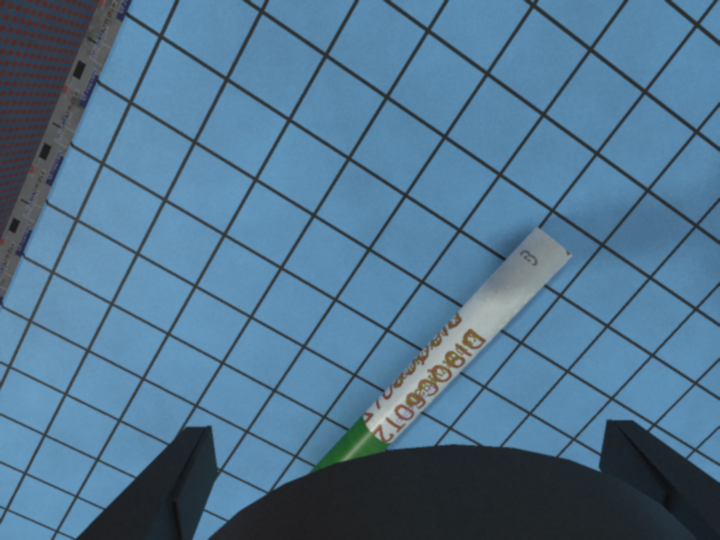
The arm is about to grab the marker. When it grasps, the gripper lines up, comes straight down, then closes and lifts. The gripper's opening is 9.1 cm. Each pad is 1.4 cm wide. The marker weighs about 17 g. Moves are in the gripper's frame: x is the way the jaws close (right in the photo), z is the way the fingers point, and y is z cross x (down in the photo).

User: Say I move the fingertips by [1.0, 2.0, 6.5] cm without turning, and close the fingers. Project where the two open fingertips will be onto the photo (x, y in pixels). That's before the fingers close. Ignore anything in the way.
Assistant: [297, 375] and [539, 371]

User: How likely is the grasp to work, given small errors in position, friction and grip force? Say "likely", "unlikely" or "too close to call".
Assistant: unlikely

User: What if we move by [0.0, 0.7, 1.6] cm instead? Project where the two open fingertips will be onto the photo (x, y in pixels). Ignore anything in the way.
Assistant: [235, 430] and [571, 425]

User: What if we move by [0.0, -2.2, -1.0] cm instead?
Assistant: [188, 392] and [641, 385]

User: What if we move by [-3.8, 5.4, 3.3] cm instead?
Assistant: [150, 516] and [419, 512]
